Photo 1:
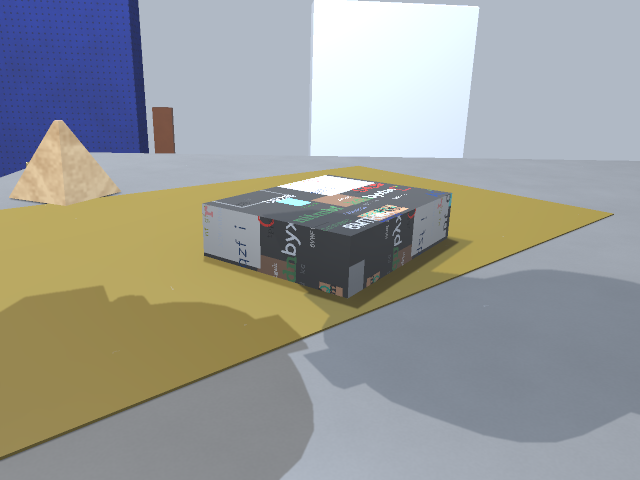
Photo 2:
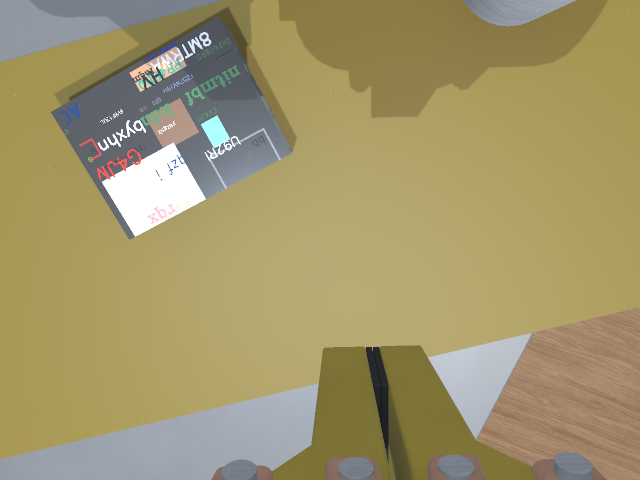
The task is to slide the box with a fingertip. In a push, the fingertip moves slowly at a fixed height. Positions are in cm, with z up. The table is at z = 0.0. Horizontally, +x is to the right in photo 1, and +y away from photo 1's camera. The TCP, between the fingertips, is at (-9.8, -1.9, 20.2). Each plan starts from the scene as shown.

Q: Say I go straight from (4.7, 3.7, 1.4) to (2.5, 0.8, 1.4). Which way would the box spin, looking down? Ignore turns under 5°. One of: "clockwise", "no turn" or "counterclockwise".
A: no turn

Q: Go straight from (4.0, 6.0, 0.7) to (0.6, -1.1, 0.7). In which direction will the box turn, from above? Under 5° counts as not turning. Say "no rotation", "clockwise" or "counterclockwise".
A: no rotation

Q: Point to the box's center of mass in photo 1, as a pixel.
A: (335, 222)
